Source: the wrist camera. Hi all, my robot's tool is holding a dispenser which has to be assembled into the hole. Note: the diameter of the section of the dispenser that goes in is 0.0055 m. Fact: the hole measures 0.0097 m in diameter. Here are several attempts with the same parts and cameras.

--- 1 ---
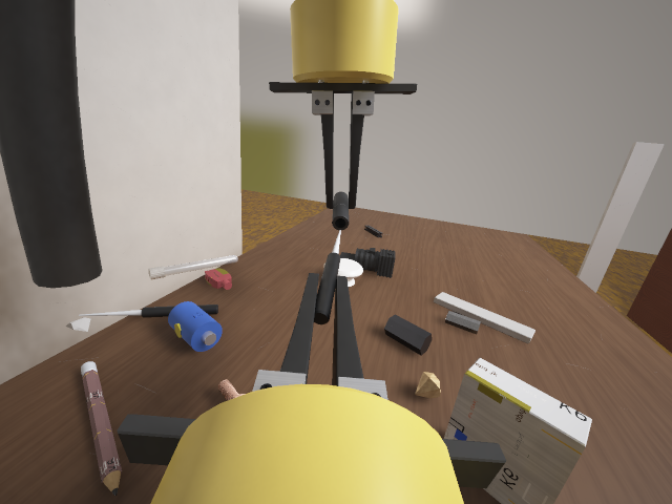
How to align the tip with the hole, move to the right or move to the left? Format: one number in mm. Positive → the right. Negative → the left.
0.0

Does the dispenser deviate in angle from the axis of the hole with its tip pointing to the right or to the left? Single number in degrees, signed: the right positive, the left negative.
4.6

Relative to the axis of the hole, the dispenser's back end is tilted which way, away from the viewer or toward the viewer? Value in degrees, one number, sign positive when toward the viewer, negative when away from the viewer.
6.9
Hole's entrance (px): (340, 223)
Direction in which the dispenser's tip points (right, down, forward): [0.10, -0.46, 0.88]

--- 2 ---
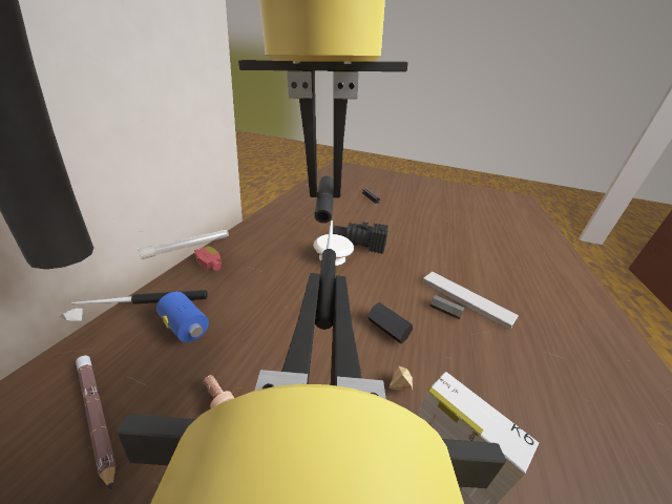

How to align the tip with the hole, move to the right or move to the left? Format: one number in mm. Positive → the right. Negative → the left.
-7.5

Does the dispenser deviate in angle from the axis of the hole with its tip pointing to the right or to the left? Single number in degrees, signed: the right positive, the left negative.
-0.1

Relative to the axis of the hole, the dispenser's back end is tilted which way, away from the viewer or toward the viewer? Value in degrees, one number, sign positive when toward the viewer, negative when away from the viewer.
11.6
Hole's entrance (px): (323, 216)
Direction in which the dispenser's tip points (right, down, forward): [0.02, -0.55, 0.83]

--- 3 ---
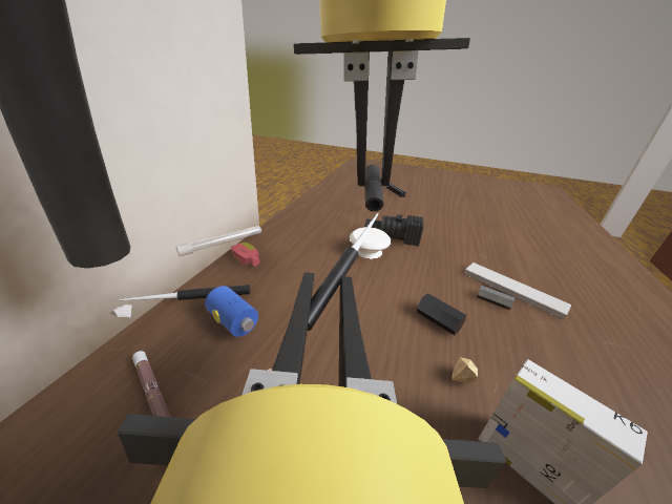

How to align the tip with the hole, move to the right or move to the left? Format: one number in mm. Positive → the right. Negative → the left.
-1.9

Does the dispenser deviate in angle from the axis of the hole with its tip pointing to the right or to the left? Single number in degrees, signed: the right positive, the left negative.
23.1

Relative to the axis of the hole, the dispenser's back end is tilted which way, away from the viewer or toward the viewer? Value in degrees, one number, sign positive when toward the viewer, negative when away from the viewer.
6.2
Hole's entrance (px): (374, 204)
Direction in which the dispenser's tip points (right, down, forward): [0.44, -0.61, 0.66]

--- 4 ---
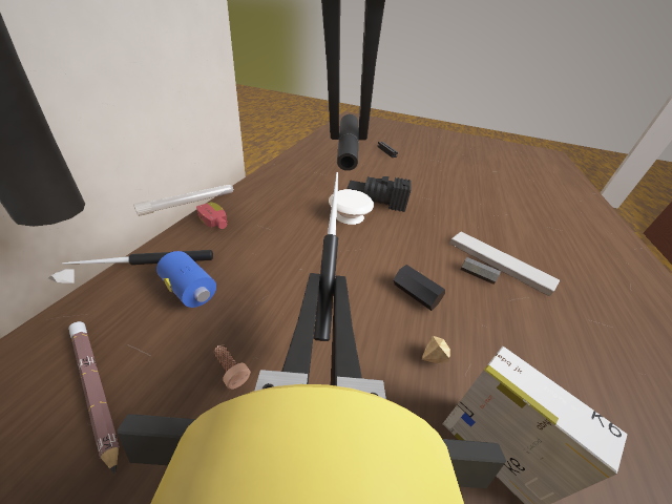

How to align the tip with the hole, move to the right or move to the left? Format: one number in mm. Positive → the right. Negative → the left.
6.7

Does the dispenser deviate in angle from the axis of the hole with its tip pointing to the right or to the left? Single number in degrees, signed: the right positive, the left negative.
0.9

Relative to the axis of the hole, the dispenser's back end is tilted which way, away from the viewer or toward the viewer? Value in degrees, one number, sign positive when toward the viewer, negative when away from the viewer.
-17.8
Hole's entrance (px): (347, 162)
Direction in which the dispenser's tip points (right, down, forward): [0.08, -0.94, 0.34]

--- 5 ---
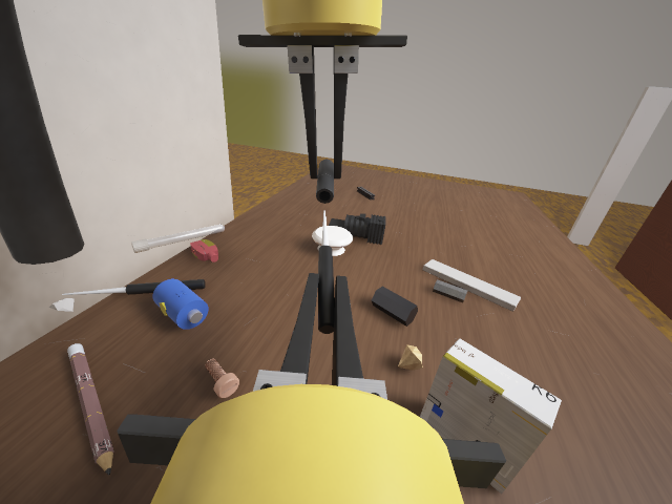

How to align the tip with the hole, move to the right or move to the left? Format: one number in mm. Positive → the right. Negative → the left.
-0.5

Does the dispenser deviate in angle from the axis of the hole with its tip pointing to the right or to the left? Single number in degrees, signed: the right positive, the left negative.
-2.5

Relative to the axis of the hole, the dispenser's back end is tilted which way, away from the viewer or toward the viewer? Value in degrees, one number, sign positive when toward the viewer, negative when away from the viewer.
2.7
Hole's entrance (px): (324, 196)
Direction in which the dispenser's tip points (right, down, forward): [-0.04, -0.65, 0.76]

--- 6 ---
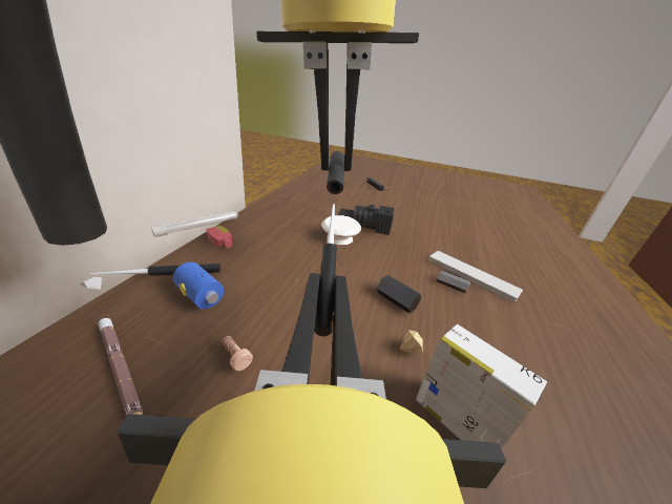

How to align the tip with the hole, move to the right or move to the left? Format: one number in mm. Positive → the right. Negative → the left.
0.0

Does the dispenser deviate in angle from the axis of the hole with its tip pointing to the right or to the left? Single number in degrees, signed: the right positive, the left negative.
0.0

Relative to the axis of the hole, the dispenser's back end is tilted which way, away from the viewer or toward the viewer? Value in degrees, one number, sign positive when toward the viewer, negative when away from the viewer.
0.0
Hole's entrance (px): (335, 187)
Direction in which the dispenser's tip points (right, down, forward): [0.04, -0.71, 0.71]
